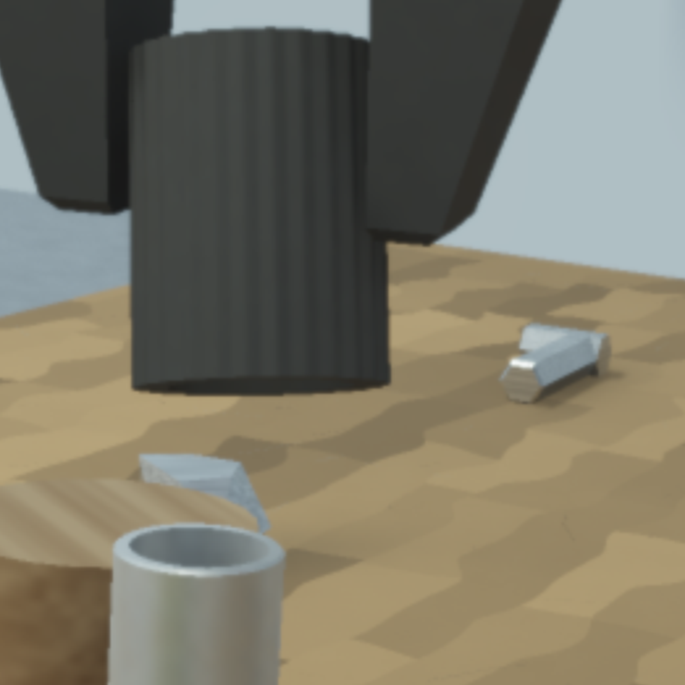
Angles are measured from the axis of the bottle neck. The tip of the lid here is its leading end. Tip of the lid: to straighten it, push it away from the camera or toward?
Away
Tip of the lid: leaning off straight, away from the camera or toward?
Toward
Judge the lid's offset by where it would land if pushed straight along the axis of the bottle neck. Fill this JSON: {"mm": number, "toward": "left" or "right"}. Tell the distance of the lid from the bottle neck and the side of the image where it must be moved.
{"mm": 4.1, "toward": "left"}
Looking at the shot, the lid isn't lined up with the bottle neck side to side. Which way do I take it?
Left
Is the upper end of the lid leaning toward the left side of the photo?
Yes
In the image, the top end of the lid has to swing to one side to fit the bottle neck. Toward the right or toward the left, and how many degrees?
Toward the right, 3°
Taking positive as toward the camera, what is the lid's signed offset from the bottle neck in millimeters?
-2.7 mm
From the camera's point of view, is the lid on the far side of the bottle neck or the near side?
The far side
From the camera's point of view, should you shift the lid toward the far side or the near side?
The near side
